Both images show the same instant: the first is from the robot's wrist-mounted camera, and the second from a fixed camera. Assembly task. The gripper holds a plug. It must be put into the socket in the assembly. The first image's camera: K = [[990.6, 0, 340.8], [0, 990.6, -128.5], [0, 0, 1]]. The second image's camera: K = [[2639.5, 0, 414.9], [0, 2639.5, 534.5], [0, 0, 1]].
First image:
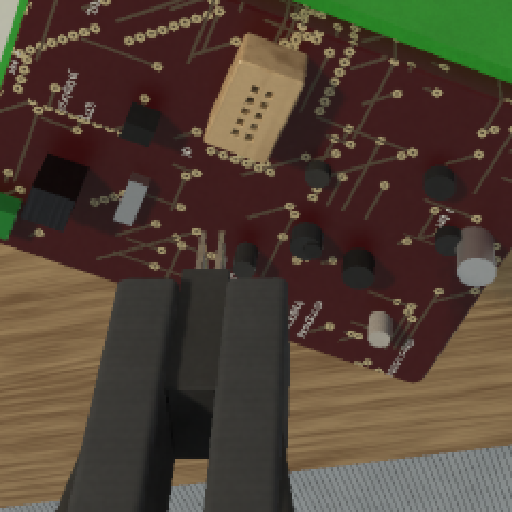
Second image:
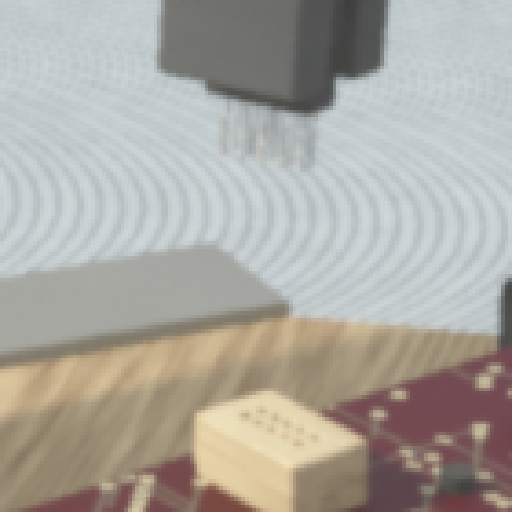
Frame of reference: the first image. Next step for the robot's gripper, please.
Tilt the plug's rear end 5 degrees left, pivoting on its tip. Turn it 22 degrees clockwise, as seen from its rear end. Move the plug 0.06 cm right and 0.19 cm farther from the camera. Then guide it straight in.
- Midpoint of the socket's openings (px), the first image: (252, 114)
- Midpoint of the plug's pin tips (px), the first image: (215, 258)
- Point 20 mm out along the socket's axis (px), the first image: (233, 199)
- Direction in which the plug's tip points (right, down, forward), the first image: [-0.01, -0.47, 0.88]
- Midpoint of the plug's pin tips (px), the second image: (265, 161)
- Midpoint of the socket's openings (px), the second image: (281, 426)
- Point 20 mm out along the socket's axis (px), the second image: (281, 272)
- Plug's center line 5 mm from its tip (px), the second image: (268, 119)
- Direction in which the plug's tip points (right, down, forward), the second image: [-0.10, 0.91, 0.41]
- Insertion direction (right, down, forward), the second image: [-0.02, 0.89, 0.46]
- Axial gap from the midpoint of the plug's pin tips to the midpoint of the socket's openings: 3.35 cm
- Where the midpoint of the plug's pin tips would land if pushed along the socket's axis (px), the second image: (265, 423)
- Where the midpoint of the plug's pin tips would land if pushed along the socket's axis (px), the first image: (250, 105)
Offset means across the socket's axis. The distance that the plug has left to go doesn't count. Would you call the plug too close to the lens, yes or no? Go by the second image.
No
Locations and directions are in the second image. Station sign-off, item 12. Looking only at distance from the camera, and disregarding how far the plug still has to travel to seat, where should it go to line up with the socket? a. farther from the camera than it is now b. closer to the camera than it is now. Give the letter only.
b
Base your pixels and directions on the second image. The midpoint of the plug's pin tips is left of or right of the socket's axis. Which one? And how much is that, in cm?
Left, 0.19 cm
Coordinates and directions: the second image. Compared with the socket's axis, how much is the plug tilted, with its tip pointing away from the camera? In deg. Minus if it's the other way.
-3
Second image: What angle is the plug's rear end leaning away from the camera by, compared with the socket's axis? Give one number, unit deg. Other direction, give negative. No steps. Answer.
3
